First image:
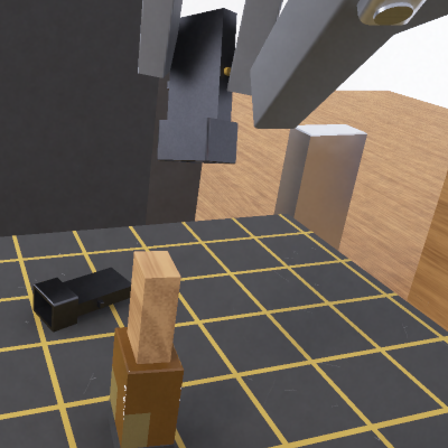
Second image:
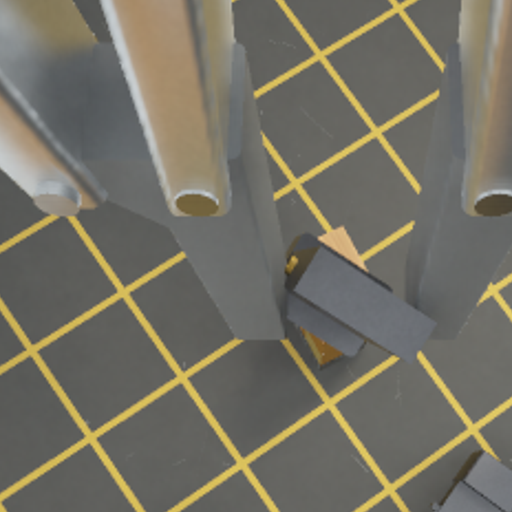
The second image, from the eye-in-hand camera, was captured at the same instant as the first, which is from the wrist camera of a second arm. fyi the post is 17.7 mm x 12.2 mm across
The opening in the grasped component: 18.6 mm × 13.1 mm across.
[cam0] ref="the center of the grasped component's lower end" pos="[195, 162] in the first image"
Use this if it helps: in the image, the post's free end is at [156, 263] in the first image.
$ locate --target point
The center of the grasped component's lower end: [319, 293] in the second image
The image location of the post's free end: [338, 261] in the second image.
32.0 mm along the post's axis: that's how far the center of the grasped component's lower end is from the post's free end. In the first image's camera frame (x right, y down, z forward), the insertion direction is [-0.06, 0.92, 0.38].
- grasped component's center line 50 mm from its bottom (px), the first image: [203, 18]
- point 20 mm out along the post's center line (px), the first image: [162, 211]
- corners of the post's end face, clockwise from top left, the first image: [134, 251], [167, 250], [181, 276], [145, 278]
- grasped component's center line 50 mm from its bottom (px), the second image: [366, 306]
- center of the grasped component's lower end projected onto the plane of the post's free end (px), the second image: [316, 328]
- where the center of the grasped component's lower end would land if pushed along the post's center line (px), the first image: [185, 242]
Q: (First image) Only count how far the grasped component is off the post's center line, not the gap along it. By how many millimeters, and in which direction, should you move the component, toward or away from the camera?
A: 18.2 mm toward the camera
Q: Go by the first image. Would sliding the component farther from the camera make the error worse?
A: Yes
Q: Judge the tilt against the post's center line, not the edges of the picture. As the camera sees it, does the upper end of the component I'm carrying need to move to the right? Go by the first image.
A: Yes
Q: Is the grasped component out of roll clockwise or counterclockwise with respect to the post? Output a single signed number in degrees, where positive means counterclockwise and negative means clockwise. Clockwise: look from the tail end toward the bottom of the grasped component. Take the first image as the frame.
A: 32
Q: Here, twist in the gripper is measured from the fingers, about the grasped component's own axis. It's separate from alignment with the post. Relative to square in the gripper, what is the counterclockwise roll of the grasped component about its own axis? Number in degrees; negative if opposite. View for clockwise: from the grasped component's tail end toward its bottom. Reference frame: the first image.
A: -32
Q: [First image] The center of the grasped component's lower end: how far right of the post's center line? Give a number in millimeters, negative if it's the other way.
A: 9.4
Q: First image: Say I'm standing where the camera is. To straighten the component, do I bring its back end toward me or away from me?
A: Toward
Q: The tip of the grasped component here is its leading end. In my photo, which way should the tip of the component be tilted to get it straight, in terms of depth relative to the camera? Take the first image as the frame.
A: Away from the camera
